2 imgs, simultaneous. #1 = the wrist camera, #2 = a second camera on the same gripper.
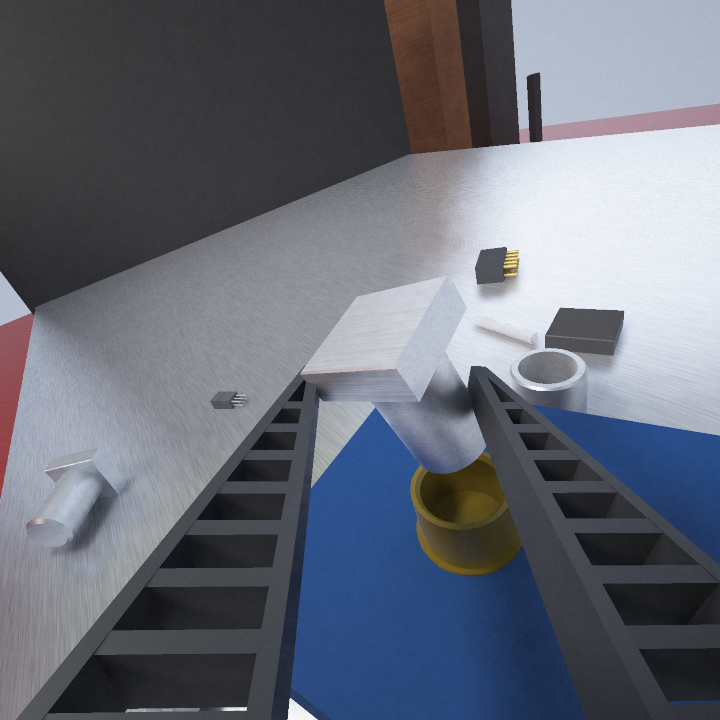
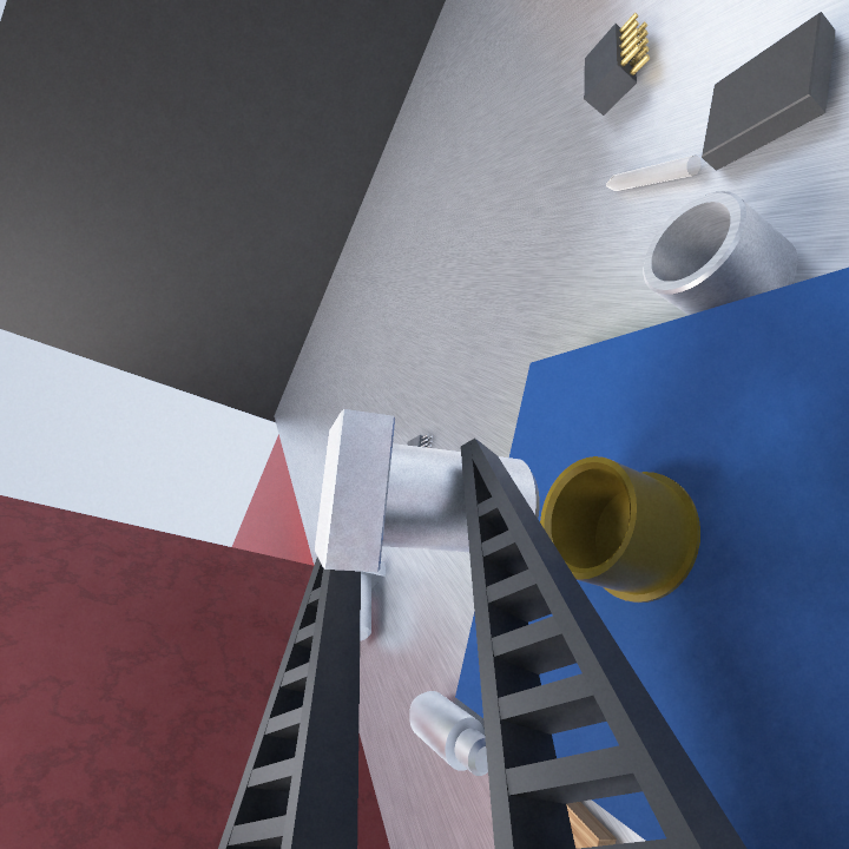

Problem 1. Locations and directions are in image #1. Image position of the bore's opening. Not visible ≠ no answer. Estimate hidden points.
[460, 484]
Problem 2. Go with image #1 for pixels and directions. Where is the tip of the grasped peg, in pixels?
[453, 443]
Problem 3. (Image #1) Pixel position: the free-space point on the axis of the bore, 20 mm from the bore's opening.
[451, 444]
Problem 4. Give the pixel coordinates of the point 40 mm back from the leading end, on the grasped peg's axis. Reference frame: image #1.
[390, 351]
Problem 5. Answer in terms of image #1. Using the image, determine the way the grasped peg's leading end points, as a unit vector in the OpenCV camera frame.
[0.52, 0.71, 0.48]
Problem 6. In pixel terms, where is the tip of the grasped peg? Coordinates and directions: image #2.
[520, 507]
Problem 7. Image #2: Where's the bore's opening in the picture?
[583, 515]
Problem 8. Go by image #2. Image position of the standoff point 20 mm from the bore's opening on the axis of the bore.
[530, 496]
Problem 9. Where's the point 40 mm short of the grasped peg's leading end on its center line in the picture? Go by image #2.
[366, 492]
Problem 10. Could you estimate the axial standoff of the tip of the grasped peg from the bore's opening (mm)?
25 mm
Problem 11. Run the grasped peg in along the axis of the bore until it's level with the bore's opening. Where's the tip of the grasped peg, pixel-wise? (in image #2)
[589, 530]
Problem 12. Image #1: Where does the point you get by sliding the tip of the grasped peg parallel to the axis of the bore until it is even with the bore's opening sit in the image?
[464, 496]
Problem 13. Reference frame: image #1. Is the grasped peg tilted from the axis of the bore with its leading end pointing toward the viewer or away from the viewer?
away
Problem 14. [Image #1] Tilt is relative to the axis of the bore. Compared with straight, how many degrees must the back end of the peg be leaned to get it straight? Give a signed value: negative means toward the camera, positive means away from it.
+2°
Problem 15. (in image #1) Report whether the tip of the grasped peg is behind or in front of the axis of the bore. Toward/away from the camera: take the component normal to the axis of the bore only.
in front
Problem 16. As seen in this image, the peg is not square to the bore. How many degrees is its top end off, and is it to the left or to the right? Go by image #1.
16 degrees, to the left
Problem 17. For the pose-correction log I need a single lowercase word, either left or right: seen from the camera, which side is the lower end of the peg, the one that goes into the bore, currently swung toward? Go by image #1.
right
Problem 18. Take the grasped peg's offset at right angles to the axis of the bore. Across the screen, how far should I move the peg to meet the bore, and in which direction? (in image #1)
1 mm to the left
